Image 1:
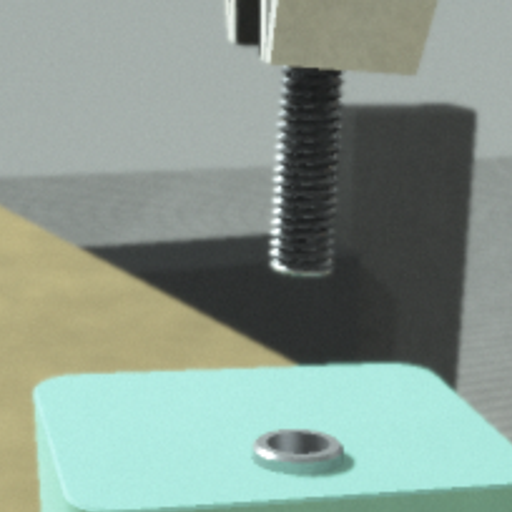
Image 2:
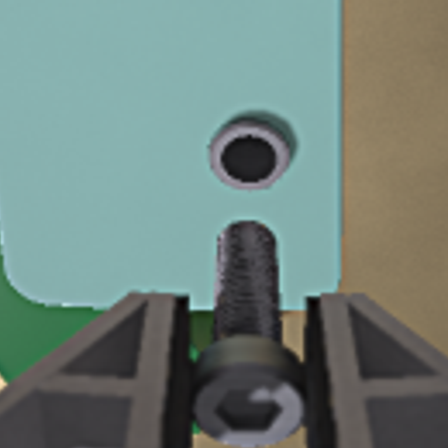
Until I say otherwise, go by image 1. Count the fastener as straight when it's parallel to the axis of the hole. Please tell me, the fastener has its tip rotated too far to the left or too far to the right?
Too far to the left.

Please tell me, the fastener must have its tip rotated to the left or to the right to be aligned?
To the right.

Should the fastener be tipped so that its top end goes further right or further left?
left
